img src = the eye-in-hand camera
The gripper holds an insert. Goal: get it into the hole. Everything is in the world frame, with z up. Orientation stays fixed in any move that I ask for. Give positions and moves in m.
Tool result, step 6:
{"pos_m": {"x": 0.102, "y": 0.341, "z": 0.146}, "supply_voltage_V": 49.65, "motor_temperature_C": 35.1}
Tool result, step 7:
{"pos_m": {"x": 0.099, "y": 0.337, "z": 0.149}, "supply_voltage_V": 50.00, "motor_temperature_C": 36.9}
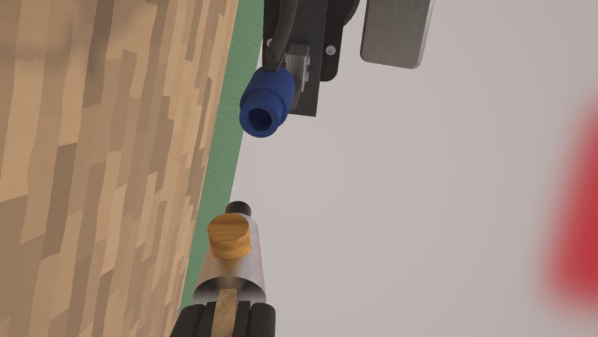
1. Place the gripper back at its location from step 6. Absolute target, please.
{"x": 0.102, "y": 0.341, "z": 0.146}
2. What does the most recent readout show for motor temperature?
36.9 C
